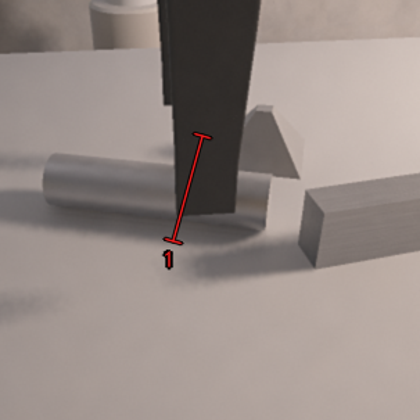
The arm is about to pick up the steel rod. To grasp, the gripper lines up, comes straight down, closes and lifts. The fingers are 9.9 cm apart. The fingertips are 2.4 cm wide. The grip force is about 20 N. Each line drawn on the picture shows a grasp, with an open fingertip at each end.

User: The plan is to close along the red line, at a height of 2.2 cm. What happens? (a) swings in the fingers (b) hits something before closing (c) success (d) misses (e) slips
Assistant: e
